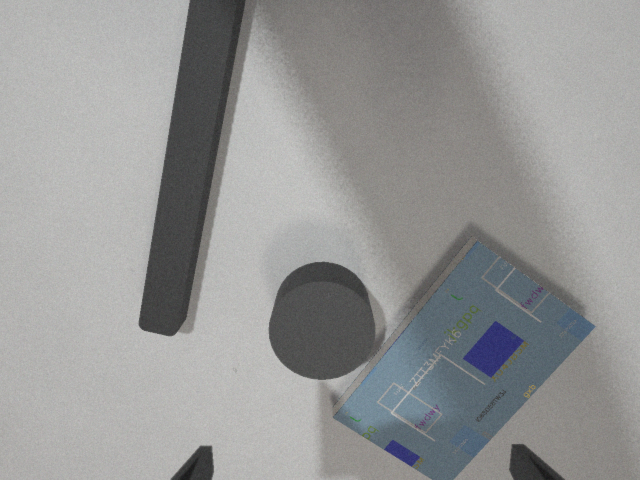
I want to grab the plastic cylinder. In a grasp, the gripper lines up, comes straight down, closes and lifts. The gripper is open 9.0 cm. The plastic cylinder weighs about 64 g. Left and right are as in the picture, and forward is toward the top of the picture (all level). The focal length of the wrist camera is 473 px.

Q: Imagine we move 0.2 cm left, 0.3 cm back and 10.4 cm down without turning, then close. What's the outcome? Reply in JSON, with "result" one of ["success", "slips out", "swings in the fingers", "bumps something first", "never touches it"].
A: {"result": "success"}

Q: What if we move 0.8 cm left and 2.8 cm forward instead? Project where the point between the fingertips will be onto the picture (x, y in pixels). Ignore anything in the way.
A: (336, 376)

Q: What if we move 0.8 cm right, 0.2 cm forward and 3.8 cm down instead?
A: (375, 384)
